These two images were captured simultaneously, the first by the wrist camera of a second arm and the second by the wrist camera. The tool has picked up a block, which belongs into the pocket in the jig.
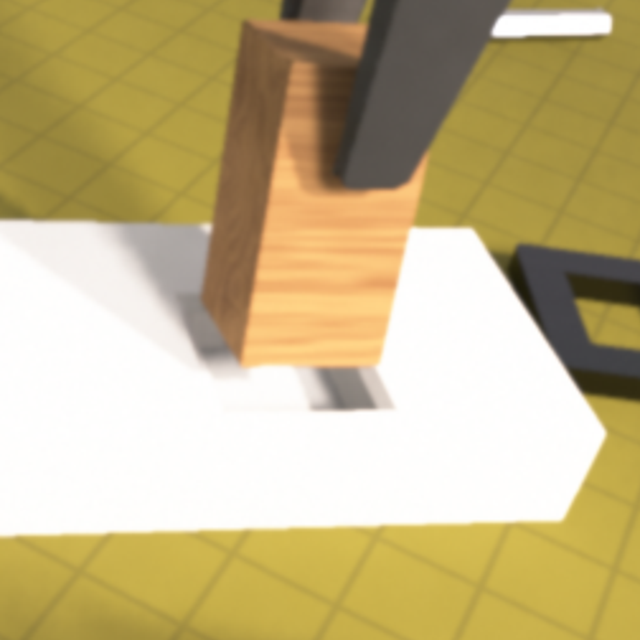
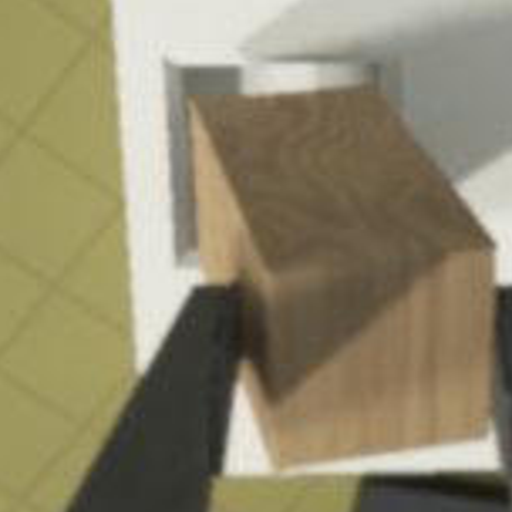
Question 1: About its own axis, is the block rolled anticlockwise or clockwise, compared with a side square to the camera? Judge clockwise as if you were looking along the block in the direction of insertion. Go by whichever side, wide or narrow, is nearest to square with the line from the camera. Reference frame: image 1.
Anticlockwise
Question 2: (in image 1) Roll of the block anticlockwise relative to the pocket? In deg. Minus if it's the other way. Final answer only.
+0.5
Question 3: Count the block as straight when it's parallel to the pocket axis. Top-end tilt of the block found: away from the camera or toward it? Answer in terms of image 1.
The top end is tilted 10.1° away from the camera.
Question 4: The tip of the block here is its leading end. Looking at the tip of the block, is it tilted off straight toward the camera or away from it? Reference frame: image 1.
Toward
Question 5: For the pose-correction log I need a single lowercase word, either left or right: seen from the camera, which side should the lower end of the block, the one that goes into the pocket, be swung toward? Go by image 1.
left
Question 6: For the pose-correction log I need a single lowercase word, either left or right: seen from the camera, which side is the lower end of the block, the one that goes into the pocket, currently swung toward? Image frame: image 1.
right
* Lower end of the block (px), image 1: (287,333)
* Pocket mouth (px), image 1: (282,350)
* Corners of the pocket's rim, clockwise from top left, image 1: (188,300), (333,302), (382,402), (225,404)
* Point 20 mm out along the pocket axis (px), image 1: (312,247)
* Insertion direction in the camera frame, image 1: [-0.13, 0.78, 0.61]
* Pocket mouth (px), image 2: (284,164)
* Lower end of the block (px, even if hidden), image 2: (284,175)
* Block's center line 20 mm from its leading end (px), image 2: (321,244)
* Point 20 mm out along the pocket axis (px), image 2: (285,233)
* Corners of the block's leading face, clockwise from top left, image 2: (193,101), (369,85), (368,244), (202,263)
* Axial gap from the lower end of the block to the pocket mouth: 3.4 mm
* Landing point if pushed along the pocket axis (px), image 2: (284,164)
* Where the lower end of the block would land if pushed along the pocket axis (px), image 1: (282,350)
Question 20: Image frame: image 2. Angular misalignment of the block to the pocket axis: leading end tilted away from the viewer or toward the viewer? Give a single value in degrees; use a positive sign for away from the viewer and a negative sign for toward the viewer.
+0.2
